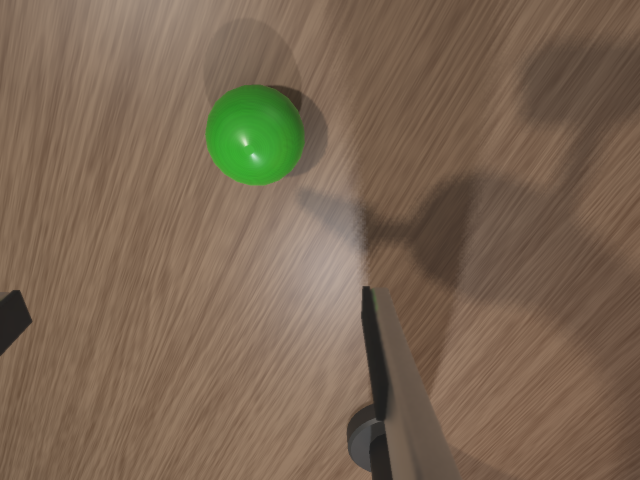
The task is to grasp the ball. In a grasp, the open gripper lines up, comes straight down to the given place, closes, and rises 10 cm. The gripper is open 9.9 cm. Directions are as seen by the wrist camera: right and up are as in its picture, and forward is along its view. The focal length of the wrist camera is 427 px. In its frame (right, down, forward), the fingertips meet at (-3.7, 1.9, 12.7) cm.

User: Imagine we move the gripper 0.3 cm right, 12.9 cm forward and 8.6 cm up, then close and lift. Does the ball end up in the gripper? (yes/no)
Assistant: yes

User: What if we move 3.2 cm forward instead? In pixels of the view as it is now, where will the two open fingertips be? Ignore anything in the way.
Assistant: (86, 292) and (353, 289)

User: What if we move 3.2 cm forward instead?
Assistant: (85, 292) and (353, 289)

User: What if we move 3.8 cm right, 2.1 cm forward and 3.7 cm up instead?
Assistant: (180, 189) and (466, 186)

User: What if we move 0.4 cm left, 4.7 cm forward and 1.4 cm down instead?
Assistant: (95, 321) and (339, 319)
